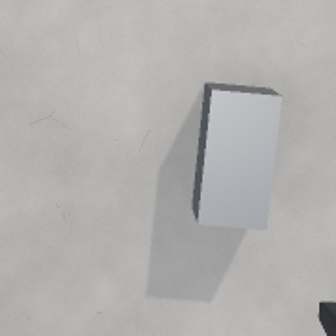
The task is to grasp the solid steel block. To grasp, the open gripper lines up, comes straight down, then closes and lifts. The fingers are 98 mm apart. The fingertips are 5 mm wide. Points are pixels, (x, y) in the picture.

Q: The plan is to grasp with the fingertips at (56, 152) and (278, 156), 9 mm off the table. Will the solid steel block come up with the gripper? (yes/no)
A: yes
